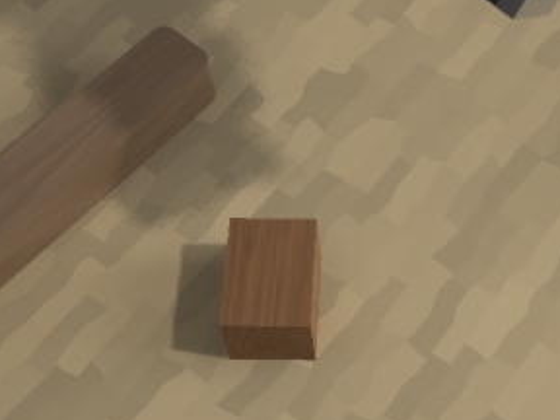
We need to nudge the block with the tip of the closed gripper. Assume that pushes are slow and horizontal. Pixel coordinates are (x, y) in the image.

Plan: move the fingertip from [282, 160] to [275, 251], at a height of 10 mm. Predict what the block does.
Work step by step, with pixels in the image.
In the image, it goes mostly down.
The center of mass is at [273, 289].
The push's line passes through the center of mass.
Pushing down, through the center of mass, slides it with almost no turn.
Answer: It slides along with almost no turn.
